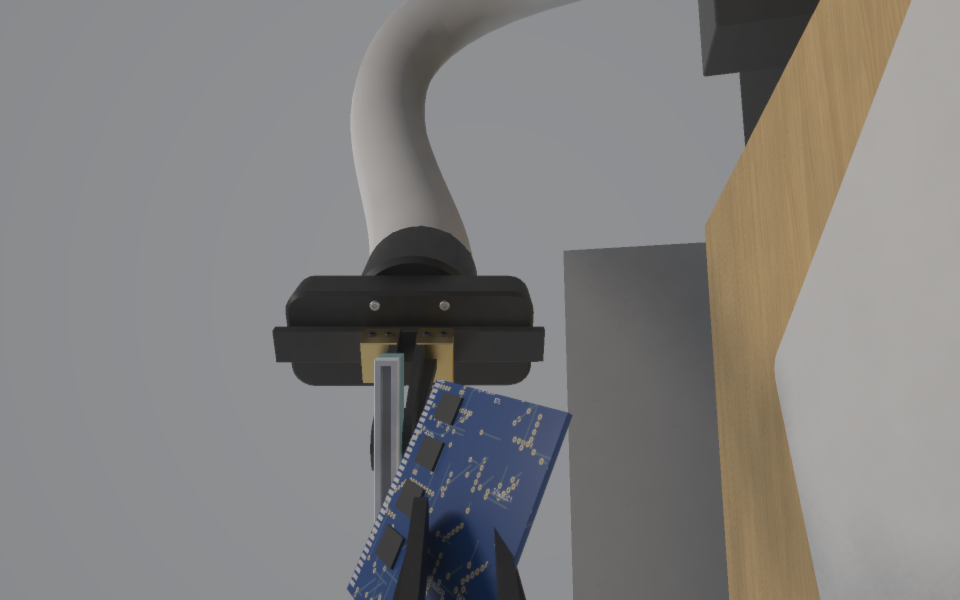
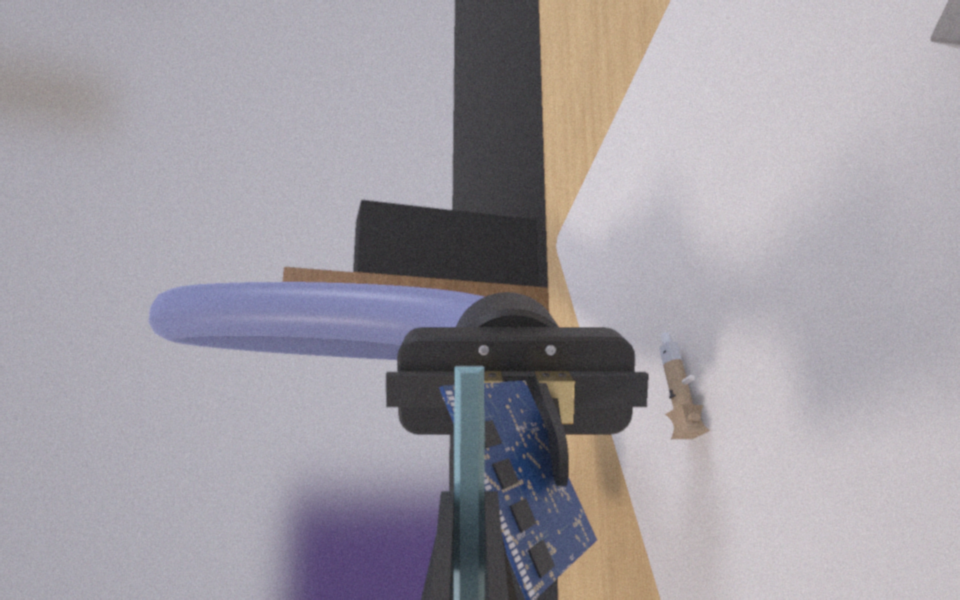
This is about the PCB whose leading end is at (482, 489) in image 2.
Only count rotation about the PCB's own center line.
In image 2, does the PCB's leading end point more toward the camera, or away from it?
Toward
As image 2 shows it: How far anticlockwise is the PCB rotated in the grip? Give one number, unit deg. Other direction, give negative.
26
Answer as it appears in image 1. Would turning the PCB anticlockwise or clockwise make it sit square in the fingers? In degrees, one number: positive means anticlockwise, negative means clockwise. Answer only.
26
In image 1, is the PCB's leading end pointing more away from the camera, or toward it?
Away
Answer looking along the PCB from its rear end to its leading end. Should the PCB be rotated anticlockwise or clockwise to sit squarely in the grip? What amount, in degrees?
26° anticlockwise
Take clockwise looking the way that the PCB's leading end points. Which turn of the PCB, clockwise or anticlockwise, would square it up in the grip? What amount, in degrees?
26° anticlockwise
